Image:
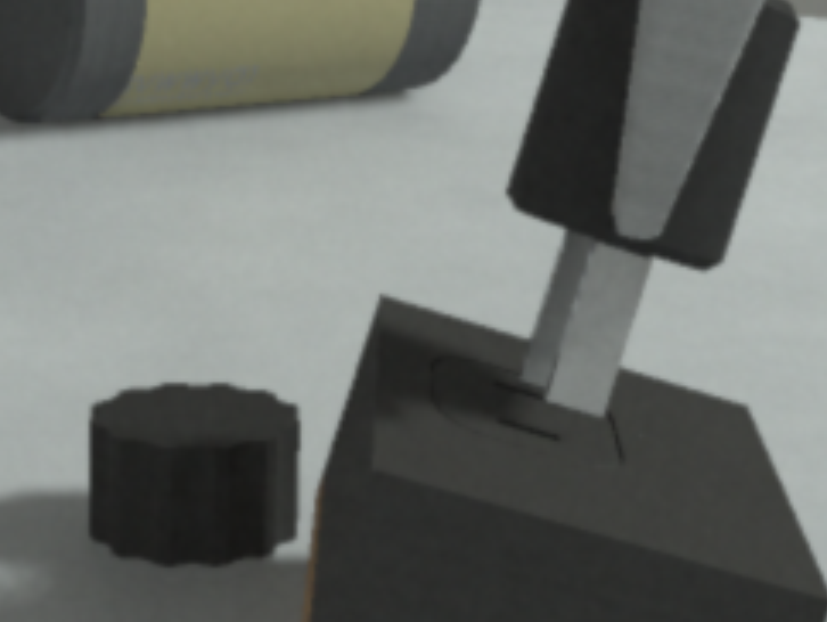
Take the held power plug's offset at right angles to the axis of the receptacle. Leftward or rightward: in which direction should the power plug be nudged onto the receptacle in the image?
Leftward
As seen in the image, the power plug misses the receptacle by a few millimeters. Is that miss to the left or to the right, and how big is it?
To the right, 2.8 mm
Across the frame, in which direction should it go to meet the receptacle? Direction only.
left
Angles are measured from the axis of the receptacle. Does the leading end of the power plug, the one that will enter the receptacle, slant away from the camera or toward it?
toward
